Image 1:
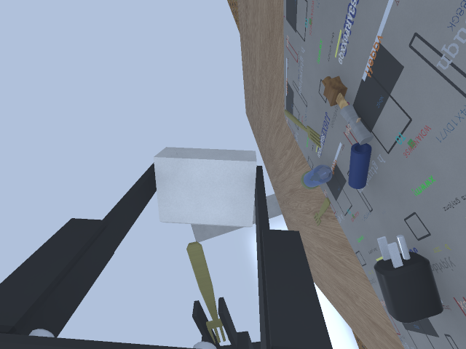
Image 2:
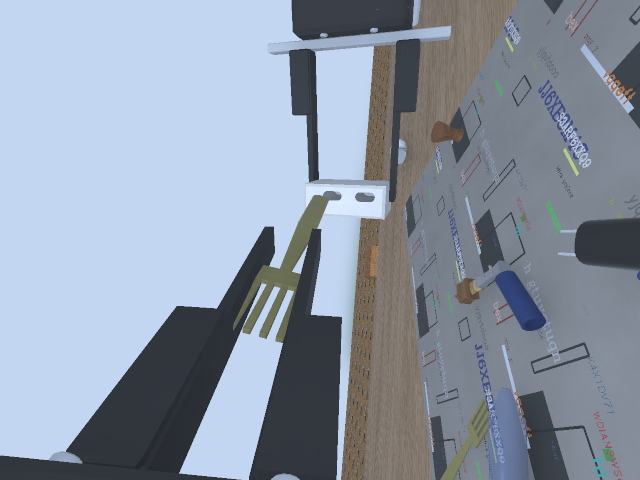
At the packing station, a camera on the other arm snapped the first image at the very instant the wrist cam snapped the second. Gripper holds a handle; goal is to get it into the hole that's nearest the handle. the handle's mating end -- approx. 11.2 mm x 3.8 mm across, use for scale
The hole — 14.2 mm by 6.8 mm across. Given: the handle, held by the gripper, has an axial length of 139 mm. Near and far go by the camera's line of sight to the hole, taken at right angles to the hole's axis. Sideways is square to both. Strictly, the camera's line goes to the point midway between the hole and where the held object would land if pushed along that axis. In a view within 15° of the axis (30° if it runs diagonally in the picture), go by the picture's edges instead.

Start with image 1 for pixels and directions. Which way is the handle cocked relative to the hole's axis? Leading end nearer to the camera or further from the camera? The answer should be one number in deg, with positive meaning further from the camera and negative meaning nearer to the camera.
-8
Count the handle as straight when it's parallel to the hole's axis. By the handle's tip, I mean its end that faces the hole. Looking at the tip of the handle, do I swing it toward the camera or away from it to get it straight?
Away
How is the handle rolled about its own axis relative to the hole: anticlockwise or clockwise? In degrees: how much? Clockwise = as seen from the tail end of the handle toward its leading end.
13 degrees clockwise
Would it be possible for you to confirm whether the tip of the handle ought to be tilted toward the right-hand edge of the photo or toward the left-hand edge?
It ought to be tilted toward the right-hand edge.
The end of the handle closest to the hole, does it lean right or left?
It leans left.
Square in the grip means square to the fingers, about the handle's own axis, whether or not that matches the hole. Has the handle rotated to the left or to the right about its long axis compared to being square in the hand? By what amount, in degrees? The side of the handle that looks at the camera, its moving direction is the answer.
10 degrees right
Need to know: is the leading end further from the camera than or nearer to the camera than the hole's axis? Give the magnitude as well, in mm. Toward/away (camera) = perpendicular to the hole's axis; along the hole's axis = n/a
1 mm nearer
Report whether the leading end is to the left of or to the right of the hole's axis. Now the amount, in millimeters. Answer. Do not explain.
3 mm left
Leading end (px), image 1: [193, 243]
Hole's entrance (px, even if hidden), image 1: [195, 219]
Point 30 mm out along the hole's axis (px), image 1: [196, 254]
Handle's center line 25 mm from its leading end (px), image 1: [199, 266]
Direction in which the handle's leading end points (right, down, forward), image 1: [-0.13, -0.85, -0.51]
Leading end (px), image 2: [321, 197]
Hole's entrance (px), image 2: [332, 195]
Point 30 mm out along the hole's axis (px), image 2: [320, 201]
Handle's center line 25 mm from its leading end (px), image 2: [315, 209]
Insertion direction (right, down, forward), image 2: [0.30, -0.25, 0.92]
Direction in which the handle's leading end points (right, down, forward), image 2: [0.15, -0.42, 0.89]
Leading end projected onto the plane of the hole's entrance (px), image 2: [329, 193]
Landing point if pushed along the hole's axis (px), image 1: [192, 220]
